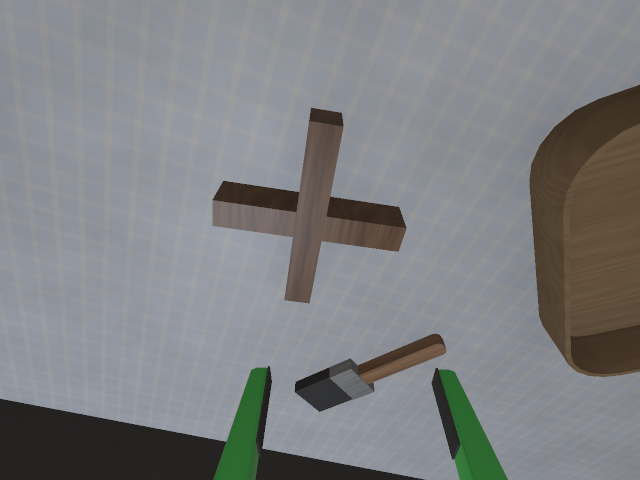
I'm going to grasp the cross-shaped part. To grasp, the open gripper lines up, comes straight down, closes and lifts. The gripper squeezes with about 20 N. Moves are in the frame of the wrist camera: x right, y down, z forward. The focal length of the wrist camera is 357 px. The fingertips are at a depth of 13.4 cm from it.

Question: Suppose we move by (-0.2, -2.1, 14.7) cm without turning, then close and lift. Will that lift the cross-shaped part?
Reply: No.
